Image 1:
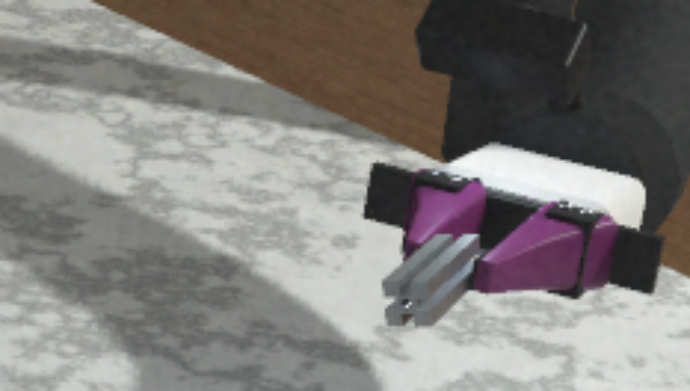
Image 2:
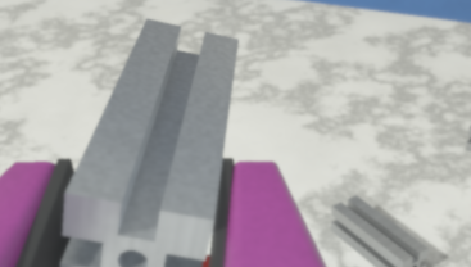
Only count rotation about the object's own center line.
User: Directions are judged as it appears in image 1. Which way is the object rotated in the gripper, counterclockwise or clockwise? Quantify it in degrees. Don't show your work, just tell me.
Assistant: 13.5° counterclockwise
